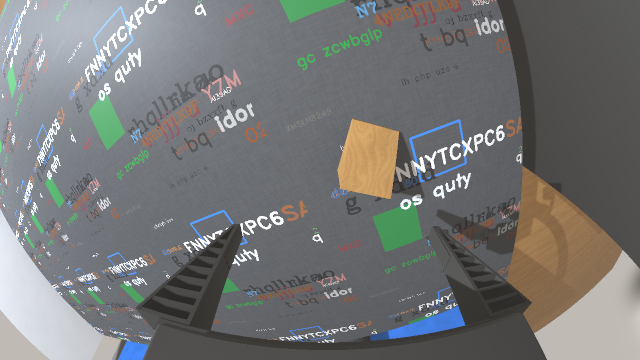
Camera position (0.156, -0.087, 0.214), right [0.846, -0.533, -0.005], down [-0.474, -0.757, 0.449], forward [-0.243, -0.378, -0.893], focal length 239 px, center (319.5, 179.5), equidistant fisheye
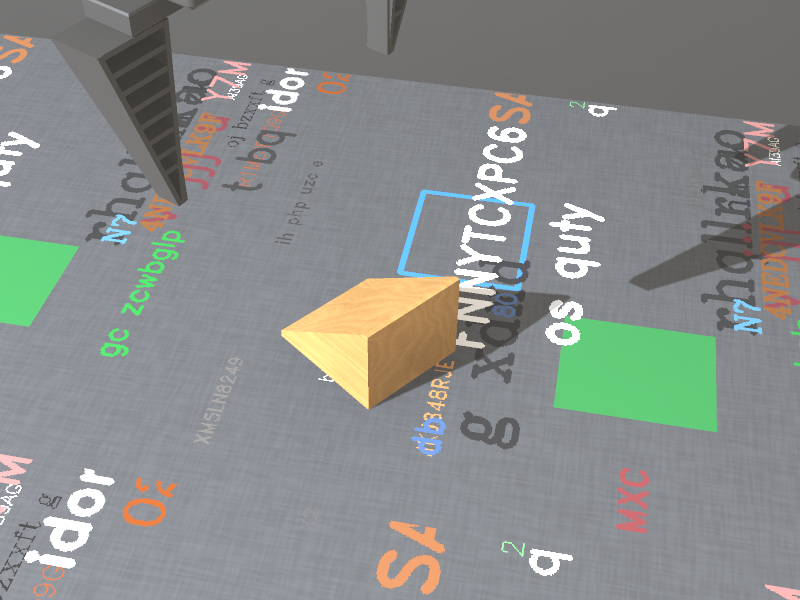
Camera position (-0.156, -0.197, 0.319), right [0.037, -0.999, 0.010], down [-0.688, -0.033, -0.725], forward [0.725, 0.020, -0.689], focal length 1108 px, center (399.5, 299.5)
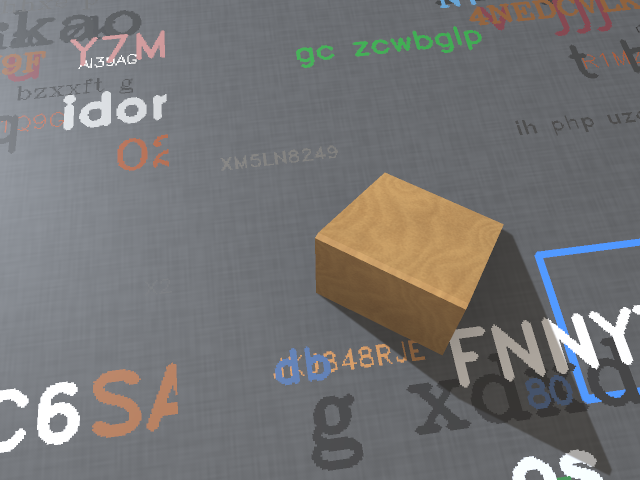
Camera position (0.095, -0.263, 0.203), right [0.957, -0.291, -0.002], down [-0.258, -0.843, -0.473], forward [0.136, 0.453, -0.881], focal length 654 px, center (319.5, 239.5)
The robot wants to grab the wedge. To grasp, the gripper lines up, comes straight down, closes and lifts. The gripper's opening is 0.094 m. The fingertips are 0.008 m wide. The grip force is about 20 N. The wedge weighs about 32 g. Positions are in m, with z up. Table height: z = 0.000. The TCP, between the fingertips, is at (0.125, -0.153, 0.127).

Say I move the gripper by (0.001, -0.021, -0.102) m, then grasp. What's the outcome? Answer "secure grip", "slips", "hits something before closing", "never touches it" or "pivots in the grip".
secure grip
